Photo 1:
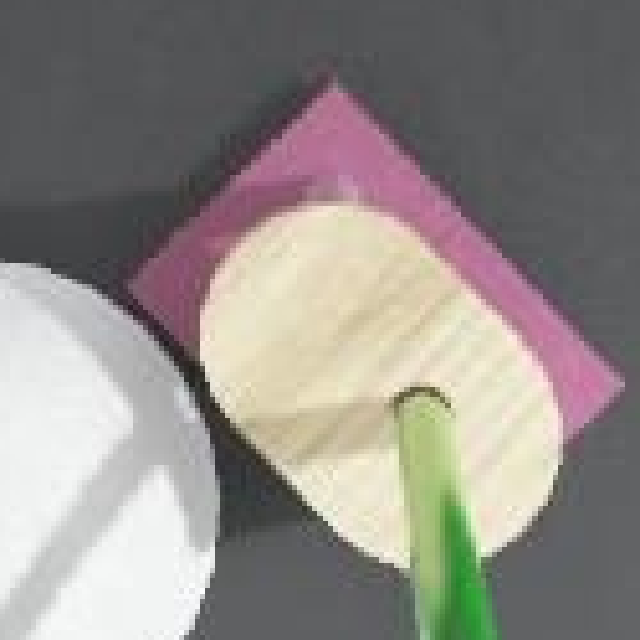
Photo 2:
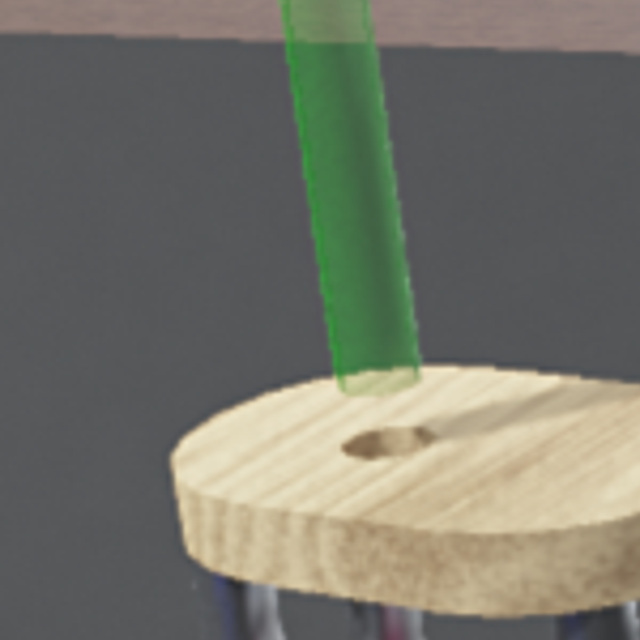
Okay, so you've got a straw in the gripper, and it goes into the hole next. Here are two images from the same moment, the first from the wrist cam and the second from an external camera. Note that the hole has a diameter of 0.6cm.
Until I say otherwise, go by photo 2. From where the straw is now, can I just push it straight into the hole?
Yes. It's lined up and straight, so guide it straight in.
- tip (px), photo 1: [422, 423]
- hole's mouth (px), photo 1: [421, 415]
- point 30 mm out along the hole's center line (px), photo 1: [432, 482]
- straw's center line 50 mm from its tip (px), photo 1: [442, 547]
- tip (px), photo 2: [379, 383]
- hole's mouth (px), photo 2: [388, 442]
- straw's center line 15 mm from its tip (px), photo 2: [345, 147]
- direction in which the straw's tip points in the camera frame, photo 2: [0.15, 0.94, 0.31]
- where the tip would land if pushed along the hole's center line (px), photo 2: [388, 442]
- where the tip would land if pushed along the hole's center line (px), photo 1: [421, 415]
